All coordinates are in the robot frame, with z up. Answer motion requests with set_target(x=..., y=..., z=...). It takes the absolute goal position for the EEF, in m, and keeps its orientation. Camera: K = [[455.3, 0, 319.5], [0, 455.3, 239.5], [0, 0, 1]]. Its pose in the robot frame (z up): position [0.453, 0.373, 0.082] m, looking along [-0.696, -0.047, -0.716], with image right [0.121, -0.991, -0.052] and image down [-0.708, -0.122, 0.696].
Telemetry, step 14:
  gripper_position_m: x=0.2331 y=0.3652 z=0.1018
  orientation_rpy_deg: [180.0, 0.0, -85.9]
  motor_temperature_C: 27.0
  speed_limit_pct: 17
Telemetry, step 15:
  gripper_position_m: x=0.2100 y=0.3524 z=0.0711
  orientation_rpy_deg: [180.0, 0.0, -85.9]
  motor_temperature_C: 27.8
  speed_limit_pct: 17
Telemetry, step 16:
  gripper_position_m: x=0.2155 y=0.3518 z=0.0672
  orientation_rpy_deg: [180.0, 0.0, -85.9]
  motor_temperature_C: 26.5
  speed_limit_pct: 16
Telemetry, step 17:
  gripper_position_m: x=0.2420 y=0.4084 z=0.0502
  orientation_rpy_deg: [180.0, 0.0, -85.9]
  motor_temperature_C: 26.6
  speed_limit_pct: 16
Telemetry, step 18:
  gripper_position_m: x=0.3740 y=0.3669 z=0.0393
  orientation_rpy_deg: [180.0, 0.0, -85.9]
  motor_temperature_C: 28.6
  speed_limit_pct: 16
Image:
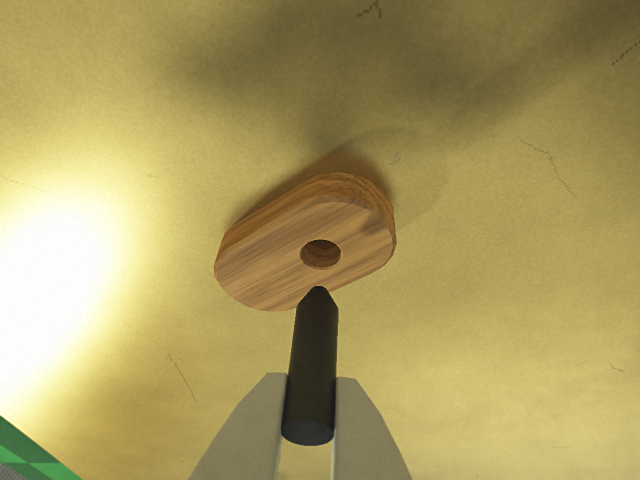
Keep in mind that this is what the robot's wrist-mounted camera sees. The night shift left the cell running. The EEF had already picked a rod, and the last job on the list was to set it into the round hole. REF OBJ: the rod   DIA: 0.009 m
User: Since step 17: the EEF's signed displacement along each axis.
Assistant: x=0.1320 y=-0.0415 z=-0.0109
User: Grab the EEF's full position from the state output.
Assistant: x=0.3740 y=0.3669 z=0.0393
